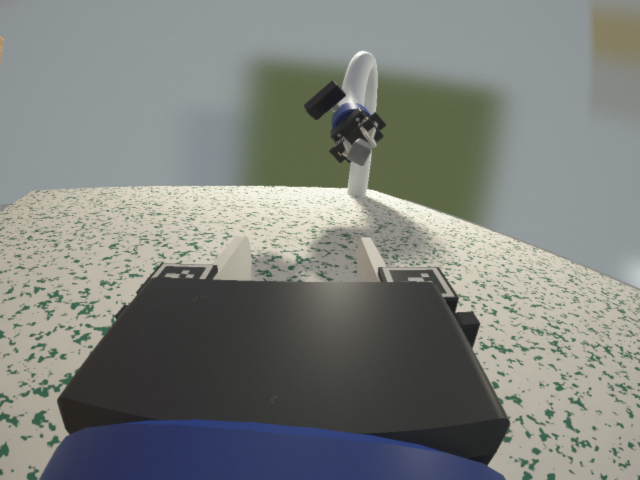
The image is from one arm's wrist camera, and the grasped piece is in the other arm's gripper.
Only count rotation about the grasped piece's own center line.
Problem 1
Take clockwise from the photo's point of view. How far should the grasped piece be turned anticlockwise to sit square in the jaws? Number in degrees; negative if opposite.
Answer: -22.7
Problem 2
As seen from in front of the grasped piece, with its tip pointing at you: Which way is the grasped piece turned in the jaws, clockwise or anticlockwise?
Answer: anticlockwise
